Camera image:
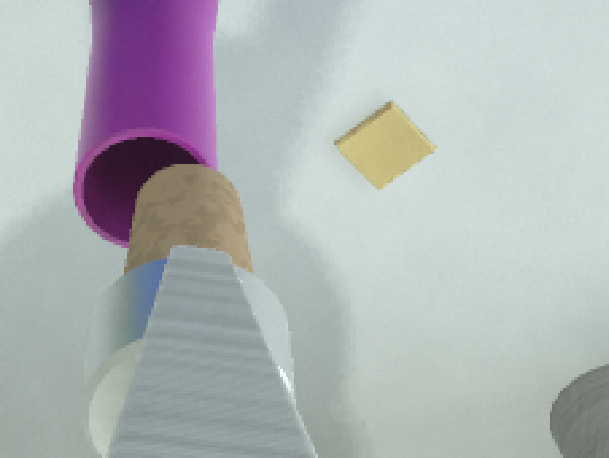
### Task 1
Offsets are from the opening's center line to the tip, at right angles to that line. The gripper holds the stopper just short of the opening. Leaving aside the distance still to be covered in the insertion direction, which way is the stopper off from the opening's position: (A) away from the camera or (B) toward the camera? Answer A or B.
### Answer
A
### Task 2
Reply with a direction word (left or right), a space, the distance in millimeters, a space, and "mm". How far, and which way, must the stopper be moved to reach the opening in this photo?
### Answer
left 6.3 mm
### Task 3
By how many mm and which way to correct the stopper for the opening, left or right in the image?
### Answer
6.3 mm left
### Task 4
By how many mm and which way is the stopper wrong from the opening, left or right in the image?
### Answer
6.3 mm right
